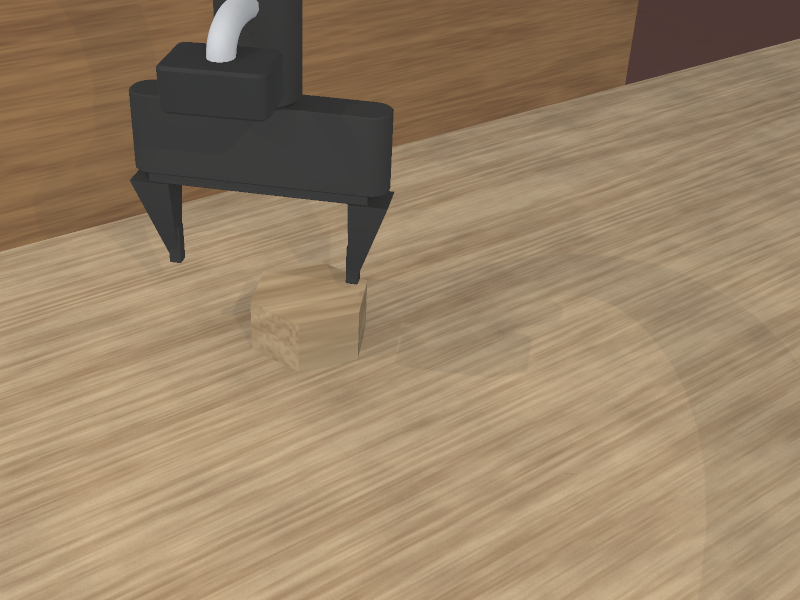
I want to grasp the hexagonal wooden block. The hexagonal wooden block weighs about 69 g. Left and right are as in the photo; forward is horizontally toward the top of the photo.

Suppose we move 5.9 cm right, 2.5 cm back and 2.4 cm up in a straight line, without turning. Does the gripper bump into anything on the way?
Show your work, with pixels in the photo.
Path of the gripper's tip: [264, 270] to [363, 260]
Height above the table: 4.3 cm to 6.7 cm
Nothing is in the way.
Answer: No.
